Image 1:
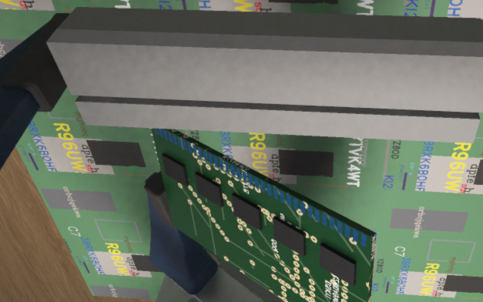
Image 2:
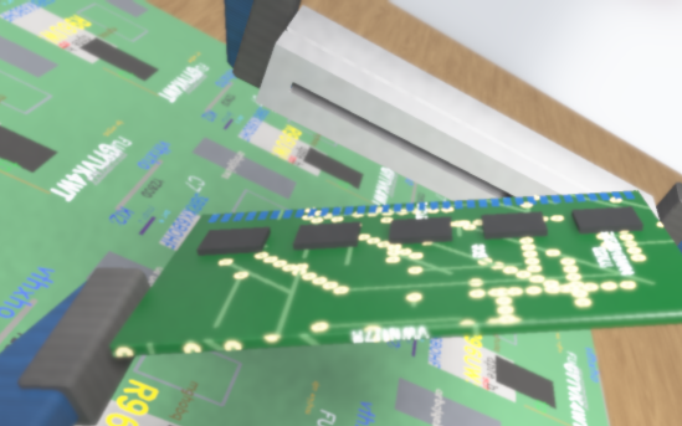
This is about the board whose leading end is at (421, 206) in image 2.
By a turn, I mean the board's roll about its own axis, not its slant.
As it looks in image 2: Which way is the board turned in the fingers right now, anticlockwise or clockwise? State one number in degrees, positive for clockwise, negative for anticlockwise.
-1
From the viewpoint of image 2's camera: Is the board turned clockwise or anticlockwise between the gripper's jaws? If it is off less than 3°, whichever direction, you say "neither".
neither
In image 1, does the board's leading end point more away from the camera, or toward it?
toward
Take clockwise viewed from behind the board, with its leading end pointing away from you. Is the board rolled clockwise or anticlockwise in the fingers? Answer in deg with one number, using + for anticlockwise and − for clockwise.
1
